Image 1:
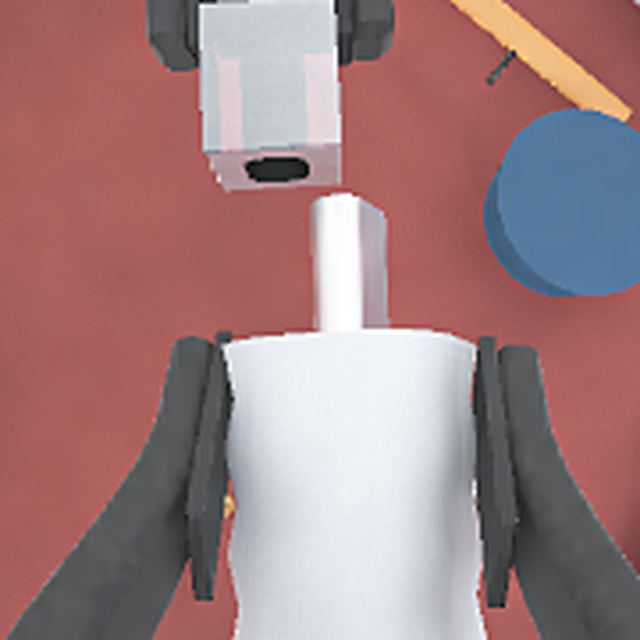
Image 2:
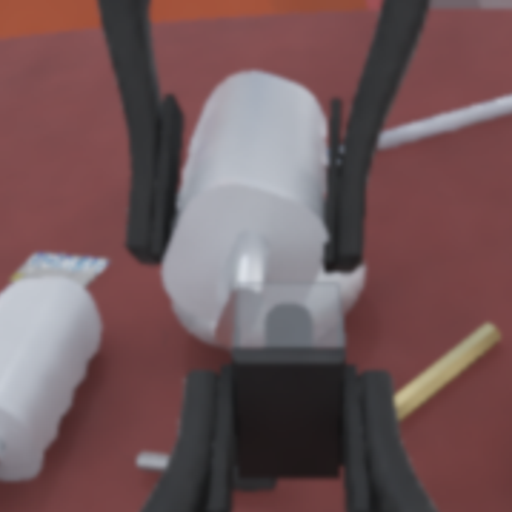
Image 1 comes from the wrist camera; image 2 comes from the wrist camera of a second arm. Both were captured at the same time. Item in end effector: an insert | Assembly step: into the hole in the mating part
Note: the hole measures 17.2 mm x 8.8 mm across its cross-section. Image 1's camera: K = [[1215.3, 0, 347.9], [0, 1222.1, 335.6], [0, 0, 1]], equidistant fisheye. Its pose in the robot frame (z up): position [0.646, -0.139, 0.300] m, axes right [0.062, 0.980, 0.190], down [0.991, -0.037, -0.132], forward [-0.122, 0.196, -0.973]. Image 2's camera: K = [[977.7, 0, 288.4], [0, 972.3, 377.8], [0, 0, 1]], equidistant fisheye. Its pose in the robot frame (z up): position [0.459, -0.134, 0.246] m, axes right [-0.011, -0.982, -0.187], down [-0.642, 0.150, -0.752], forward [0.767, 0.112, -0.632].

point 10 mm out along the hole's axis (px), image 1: [280, 241]
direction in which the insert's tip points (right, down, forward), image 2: [-0.02, 0.65, -0.76]
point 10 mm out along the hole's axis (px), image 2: [288, 312]
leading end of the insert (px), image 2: [238, 317]
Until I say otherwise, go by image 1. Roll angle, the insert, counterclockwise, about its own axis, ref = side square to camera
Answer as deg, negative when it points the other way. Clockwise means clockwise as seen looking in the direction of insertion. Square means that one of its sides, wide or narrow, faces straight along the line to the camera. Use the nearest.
+21.1
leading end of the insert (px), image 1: [348, 207]
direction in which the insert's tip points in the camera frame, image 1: [-0.03, -0.99, 0.13]
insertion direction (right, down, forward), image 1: [-0.05, -1.00, 0.07]
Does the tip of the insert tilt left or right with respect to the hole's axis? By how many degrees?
right, 1.4 deg
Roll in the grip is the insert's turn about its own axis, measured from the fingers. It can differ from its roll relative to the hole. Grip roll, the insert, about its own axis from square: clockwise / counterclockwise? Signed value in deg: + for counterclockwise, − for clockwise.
+21.4
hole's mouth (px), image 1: [277, 170]
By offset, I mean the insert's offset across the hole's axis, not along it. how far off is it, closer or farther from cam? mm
closer, 1.5 mm
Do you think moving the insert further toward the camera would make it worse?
Yes
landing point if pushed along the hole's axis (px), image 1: [346, 164]
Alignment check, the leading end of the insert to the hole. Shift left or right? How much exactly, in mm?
left, 9.6 mm
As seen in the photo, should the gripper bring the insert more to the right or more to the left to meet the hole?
It should bring it more to the left.
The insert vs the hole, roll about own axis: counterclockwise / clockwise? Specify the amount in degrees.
counterclockwise, 21.8 deg
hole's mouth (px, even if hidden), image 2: [288, 341]
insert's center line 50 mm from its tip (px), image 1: [359, 576]
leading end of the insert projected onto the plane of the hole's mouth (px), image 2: [236, 335]
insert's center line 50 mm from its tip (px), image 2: [252, 188]
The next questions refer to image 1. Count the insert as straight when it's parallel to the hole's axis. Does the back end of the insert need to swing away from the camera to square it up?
Yes
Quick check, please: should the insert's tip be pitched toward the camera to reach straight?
Yes
